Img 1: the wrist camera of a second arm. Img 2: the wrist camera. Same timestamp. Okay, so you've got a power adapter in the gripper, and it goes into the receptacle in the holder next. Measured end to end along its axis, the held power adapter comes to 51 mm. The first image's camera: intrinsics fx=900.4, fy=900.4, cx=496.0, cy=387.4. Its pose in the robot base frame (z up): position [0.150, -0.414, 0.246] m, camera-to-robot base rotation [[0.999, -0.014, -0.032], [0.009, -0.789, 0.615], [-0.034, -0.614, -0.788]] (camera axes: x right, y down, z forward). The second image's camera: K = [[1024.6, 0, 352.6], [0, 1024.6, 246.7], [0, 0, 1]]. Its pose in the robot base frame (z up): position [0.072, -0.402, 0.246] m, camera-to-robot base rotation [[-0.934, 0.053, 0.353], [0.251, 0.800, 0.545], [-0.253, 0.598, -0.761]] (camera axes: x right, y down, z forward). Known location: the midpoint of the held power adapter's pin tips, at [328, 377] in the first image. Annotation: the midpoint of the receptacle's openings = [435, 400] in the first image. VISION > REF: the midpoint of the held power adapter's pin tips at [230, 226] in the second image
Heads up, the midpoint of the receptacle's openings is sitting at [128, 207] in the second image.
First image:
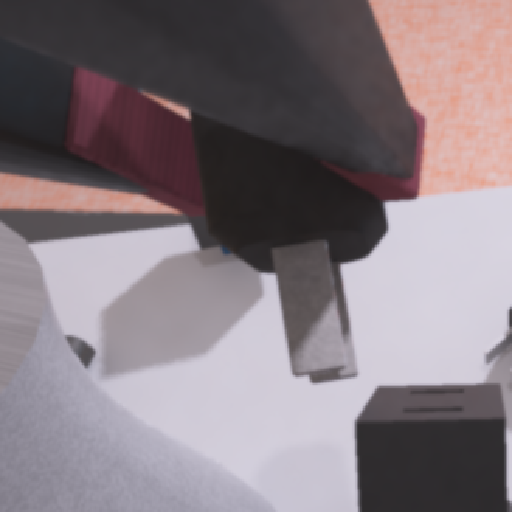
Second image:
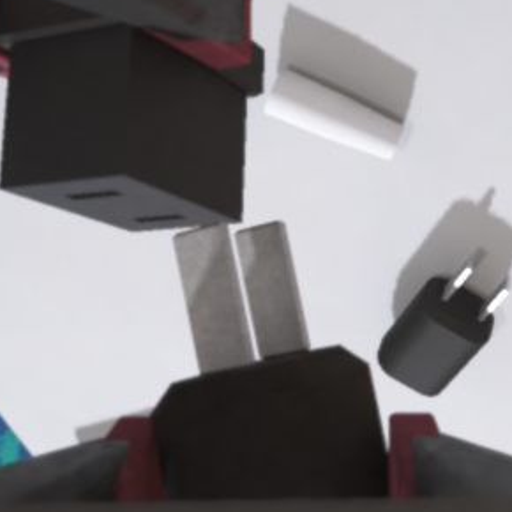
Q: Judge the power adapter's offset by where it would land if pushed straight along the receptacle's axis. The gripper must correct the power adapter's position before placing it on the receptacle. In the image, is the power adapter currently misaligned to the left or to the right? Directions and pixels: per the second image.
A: To the right

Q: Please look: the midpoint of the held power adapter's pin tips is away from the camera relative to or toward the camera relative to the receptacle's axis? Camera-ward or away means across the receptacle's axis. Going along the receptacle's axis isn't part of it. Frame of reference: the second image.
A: Toward

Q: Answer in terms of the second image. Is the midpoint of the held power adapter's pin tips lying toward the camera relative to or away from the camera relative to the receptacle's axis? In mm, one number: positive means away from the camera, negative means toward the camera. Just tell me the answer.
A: -6.4

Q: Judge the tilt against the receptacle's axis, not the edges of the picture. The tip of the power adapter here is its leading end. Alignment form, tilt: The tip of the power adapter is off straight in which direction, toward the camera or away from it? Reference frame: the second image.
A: The tip is off straight by 6° toward the camera.

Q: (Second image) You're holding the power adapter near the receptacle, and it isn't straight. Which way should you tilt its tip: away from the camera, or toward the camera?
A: away

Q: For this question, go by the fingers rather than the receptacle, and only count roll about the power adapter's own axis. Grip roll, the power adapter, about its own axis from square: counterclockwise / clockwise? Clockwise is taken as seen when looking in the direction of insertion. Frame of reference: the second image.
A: Counterclockwise
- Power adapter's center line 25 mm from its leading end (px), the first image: [295, 181]
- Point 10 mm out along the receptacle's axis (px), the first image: [432, 319]
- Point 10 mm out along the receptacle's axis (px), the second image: [123, 291]
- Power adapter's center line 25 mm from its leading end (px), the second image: [275, 444]
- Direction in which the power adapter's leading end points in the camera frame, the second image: [-0.21, -0.98, 0.05]
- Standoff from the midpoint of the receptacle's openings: 3.0 mm
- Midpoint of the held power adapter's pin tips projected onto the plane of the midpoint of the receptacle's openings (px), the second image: [231, 200]
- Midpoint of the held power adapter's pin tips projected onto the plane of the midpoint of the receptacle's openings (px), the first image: [329, 400]

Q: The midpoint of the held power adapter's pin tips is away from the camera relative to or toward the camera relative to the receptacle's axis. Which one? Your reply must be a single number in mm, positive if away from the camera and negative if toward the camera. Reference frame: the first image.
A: 2.7

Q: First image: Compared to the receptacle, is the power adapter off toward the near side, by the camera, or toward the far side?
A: Toward the far side, 2.7 mm.
